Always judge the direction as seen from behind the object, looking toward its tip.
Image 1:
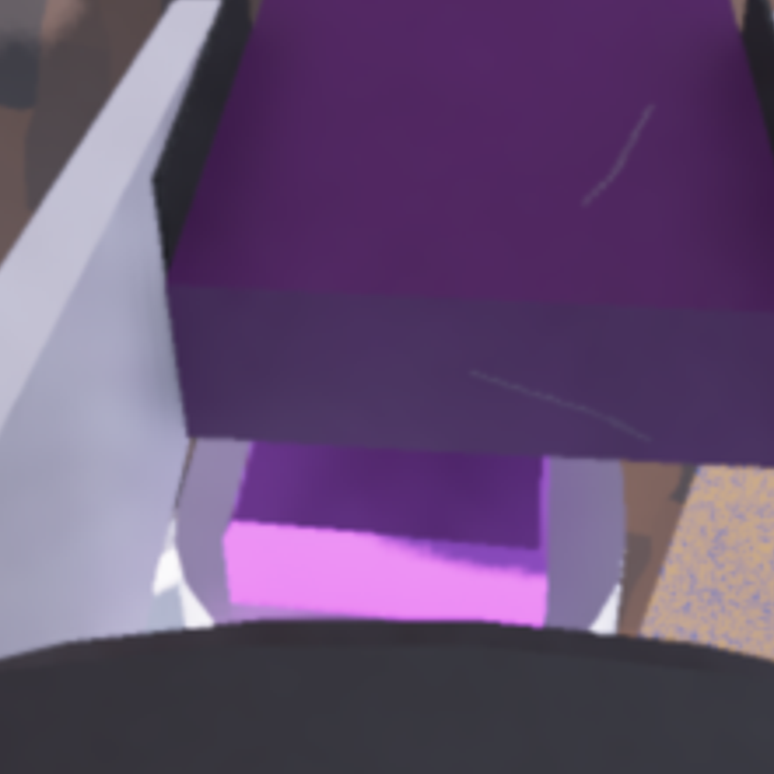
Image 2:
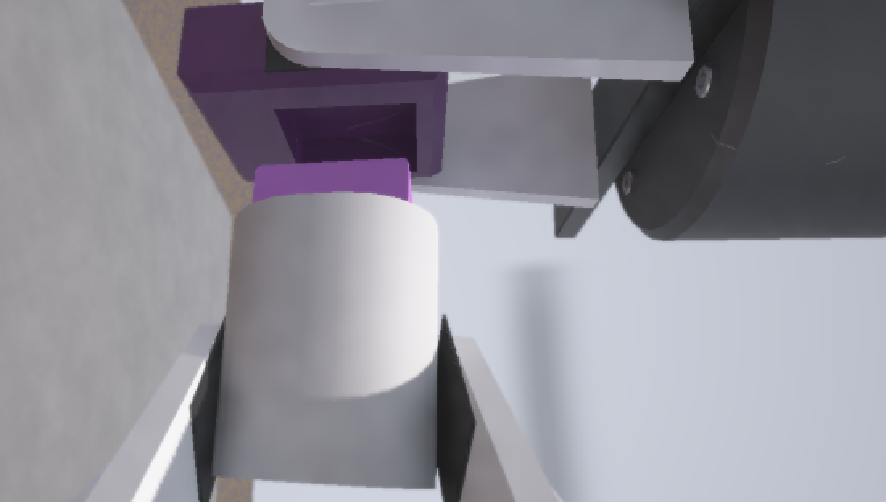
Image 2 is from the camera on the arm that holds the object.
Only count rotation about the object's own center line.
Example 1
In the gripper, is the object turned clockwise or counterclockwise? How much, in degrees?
counterclockwise, 10.3°
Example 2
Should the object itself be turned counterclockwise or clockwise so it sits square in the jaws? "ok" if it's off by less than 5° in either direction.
clockwise
